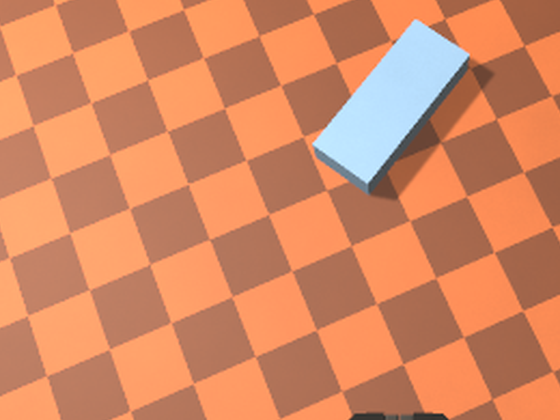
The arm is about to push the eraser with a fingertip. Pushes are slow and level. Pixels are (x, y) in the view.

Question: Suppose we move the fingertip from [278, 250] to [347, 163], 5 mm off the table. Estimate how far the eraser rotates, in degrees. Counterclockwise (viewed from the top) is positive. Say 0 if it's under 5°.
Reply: 0
